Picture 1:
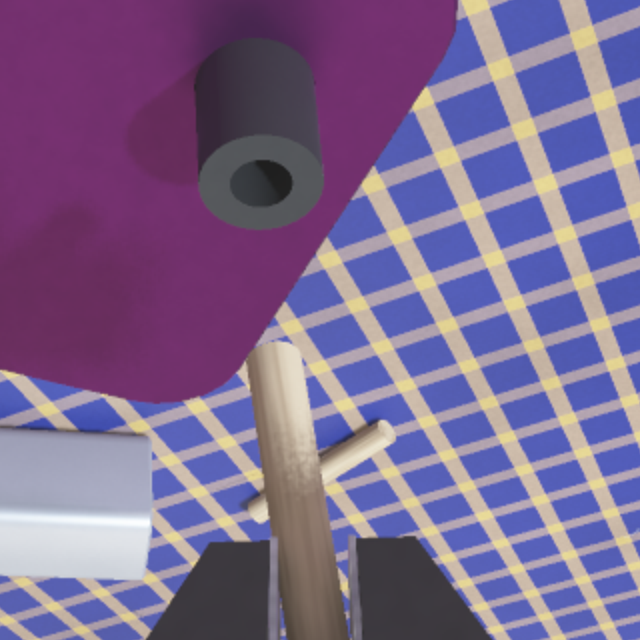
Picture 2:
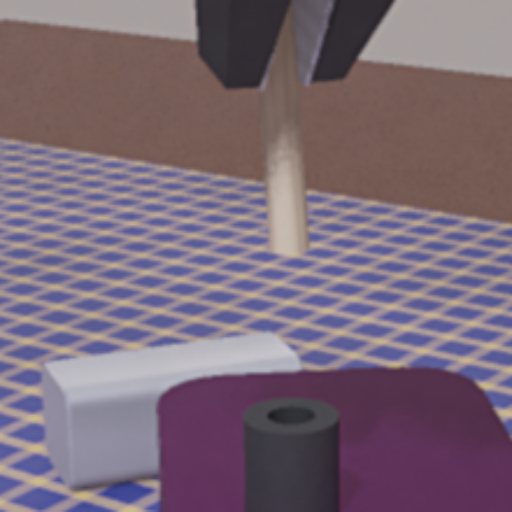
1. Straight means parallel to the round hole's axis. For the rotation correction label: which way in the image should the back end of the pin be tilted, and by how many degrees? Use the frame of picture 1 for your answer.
Left, 4°
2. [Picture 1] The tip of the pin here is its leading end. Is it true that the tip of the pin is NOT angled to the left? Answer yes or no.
no
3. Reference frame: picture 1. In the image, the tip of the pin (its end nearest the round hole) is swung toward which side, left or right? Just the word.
left
